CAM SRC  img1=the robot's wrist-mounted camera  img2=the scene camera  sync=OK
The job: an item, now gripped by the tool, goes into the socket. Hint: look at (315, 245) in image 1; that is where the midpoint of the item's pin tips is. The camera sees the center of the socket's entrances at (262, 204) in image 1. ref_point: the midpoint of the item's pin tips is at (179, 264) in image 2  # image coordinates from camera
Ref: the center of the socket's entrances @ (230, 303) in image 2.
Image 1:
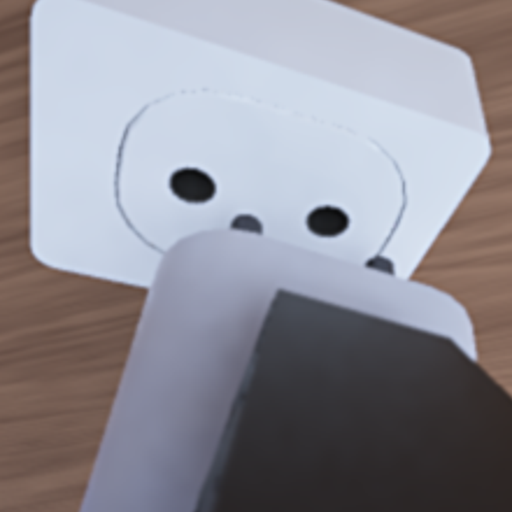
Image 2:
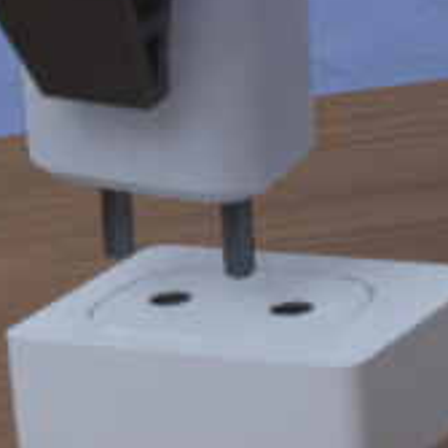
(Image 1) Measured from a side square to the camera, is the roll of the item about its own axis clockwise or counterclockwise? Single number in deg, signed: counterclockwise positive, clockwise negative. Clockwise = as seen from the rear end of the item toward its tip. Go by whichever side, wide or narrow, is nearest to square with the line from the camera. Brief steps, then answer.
Across its tip, its midline runs from (232, 220) to (392, 269)
Square to the camera, that would run from (229, 238) to (398, 253)
So it's rolled about 15° clockwise
Answer: -15
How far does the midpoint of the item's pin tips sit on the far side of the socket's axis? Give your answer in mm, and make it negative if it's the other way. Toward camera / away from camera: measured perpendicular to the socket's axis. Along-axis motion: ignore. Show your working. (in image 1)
Image 1: tip at (315, 245), socket at (262, 204)
Image 2: tip at (179, 264), socket at (230, 303)
Let g be the gap along the axis, d the offset away from image 1's camera, and s the offset to the right in image 1
s ≈ 7.4 mm
In image 1 it looks 4.8 mm out along the axis: 0.68 g + 0.74 d - 0.04 s = 4.8
In image 2 it looks 6.0 mm out along the axis: 0.95 g + 0.29 d + 0.08 s = 6.0
Solving: g = 5.0 mm, d = 2.3 mm
Answer: 2.3
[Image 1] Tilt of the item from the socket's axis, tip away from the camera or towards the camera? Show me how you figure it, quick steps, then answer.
If it were straight, the item would be seen about 46° from end-on
It's seen about 39° from end-on
Its rear end leans 46 - 39 = 7° towards the camera, so its tip points away from the camera
Answer: Away
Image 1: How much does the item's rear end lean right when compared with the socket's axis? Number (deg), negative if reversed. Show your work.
Tip at (315, 245)
10 mm back along its center line: (311, 296)
If it were straight, that would be at (314, 302)
The difference has a component of 4.1 px left
At about 7.85 px/mm, that's 4.1 / 7.85 = 0.5 mm
Its rear end leans asin(0.5 / 10) = 3° that way, so its tip points right
Answer: -3
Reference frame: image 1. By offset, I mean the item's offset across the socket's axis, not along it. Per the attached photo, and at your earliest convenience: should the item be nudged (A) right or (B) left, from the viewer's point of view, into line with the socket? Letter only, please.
B
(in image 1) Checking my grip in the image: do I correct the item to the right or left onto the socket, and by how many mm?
Left, 7.4 mm
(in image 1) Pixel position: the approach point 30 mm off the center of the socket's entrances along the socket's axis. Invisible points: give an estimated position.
(248, 389)
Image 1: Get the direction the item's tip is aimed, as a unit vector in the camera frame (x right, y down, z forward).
[0.01, -0.75, 0.66]
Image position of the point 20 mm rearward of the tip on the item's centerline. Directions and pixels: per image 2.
(170, 129)
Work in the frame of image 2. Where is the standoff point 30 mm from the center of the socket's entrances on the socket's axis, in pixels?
(212, 90)
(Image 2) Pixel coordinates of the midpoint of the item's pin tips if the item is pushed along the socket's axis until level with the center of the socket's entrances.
(182, 299)
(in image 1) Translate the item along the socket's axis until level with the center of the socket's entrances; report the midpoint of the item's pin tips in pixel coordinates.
(315, 220)
